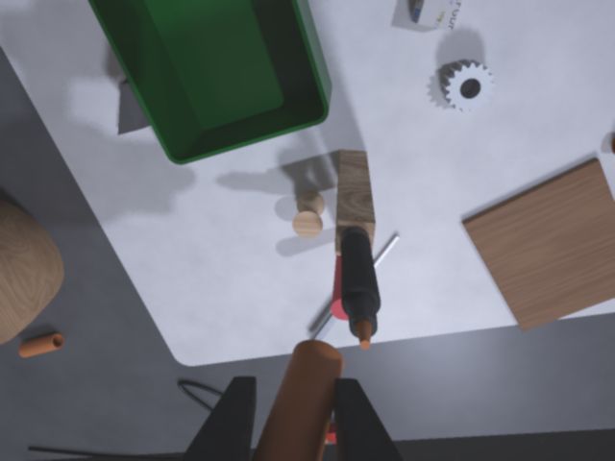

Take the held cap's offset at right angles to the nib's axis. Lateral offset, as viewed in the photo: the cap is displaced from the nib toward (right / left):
Left
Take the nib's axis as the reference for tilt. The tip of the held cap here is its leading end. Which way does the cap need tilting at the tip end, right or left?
Left
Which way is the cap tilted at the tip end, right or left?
Right
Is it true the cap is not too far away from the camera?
Yes
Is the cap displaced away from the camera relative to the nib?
No
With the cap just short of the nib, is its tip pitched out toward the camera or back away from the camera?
Out toward the camera
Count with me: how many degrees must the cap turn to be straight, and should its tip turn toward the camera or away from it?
11 degrees, away from the camera.
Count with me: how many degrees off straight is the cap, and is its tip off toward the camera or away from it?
11 degrees, toward the camera.
